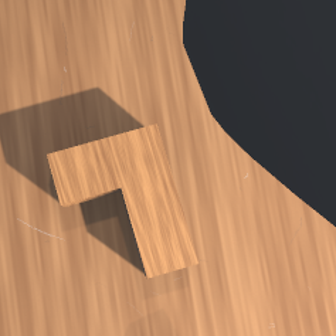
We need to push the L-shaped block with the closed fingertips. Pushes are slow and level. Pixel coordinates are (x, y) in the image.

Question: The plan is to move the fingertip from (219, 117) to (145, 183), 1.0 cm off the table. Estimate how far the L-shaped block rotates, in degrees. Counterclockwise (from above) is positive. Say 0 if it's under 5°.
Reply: 0
